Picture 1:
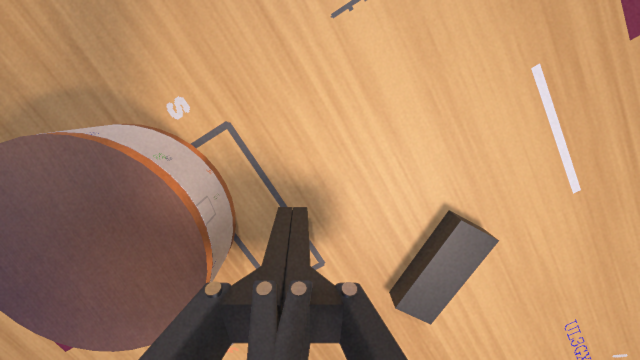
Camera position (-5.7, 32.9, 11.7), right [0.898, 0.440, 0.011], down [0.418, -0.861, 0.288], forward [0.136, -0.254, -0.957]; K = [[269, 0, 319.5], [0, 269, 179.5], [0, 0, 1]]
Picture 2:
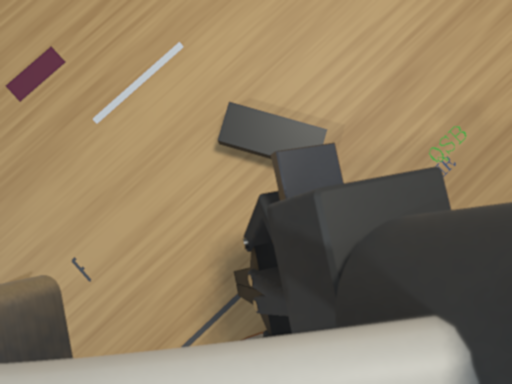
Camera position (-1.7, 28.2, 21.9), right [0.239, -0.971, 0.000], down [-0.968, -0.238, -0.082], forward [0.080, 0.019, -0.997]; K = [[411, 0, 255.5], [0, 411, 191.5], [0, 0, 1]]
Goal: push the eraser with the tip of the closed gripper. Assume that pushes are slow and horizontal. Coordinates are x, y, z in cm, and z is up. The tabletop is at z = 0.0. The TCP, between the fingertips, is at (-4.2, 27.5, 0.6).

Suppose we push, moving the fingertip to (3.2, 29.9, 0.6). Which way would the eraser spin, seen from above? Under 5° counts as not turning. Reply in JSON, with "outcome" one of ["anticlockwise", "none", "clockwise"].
{"outcome": "clockwise"}

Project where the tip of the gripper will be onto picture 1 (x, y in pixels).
(459, 246)

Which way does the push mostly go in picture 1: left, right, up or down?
right

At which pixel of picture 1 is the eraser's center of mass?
(439, 268)

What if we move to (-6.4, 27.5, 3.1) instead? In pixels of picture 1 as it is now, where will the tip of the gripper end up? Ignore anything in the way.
(234, 232)

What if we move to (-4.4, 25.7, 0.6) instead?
(274, 255)

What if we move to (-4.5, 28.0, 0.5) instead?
(294, 213)
